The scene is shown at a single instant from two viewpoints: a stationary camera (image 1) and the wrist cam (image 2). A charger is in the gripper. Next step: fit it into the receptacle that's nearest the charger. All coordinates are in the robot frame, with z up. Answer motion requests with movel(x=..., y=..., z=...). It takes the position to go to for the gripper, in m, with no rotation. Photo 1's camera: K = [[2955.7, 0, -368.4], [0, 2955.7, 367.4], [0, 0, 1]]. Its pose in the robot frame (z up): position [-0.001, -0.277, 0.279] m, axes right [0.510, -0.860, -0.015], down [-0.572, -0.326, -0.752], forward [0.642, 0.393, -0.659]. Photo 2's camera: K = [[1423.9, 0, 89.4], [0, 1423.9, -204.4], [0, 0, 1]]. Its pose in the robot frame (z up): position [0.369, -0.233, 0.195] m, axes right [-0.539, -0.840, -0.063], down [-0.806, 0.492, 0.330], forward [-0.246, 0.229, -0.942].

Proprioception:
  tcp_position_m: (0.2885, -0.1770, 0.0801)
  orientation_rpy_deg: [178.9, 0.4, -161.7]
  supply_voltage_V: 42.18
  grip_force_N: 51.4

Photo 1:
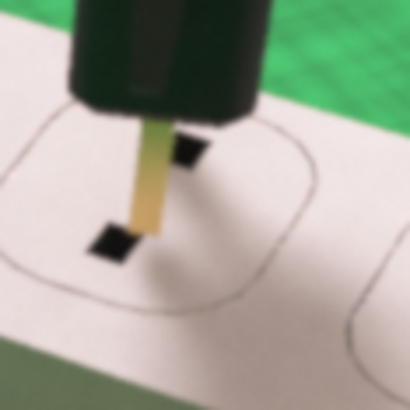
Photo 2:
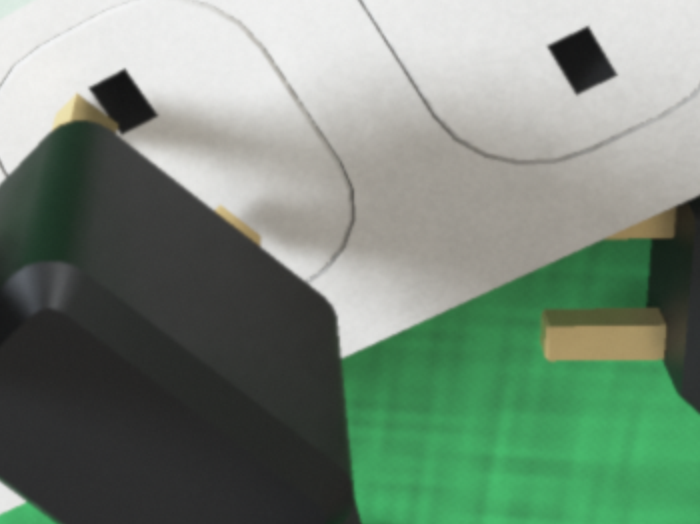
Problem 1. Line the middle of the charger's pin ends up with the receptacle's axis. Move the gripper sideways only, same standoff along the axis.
movel(x=0.2867, y=-0.1777, z=0.0801)
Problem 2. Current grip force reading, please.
51.4 N
